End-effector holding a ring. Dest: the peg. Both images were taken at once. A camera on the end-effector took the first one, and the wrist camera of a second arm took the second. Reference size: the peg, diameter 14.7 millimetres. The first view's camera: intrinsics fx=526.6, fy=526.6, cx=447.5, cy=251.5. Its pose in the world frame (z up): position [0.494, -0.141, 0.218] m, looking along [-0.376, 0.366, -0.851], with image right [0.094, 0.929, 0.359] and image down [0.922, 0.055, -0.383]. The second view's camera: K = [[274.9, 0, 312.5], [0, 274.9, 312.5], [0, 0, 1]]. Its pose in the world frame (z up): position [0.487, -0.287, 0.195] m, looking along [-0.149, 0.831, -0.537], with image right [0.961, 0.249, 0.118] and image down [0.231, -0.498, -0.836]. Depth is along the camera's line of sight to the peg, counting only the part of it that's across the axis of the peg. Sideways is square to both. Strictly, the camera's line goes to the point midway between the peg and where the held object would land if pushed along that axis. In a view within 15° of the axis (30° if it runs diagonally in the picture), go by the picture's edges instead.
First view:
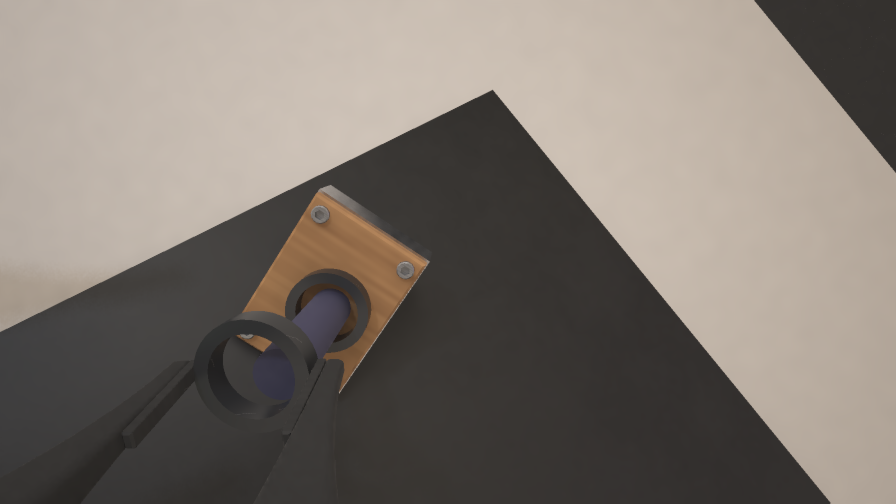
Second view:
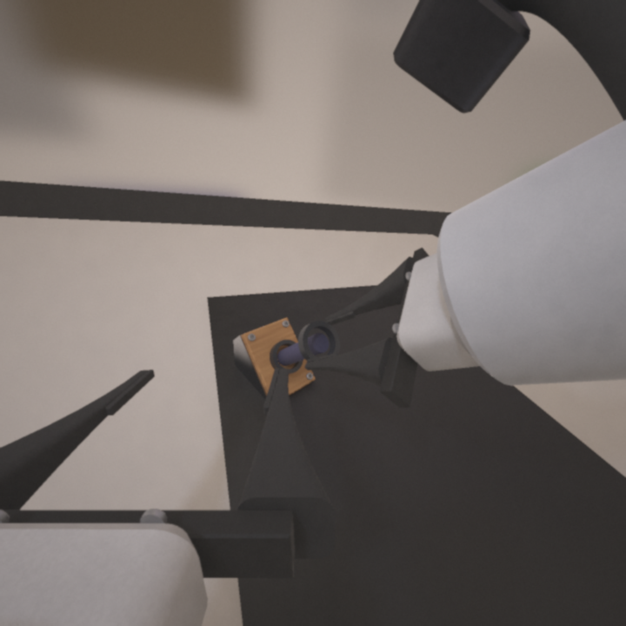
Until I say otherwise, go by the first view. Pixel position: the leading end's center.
(264, 365)
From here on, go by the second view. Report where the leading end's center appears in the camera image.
(316, 343)
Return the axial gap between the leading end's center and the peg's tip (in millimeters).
1.4
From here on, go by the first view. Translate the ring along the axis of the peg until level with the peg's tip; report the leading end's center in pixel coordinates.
(266, 363)
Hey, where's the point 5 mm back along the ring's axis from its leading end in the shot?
(255, 373)
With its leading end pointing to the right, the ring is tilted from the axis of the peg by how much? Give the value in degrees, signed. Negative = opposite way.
4
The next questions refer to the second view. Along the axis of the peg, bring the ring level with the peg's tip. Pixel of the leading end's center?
(315, 344)
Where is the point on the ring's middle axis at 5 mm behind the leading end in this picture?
(320, 342)
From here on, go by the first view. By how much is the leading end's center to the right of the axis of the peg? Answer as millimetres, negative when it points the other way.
-4.8
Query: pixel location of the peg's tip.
(280, 374)
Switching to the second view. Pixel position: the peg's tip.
(320, 342)
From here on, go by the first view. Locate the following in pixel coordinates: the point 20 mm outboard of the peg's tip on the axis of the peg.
(251, 412)
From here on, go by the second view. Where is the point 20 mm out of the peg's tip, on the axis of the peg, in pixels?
(337, 335)
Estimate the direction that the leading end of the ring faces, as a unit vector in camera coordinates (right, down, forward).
[-0.49, 0.25, 0.83]
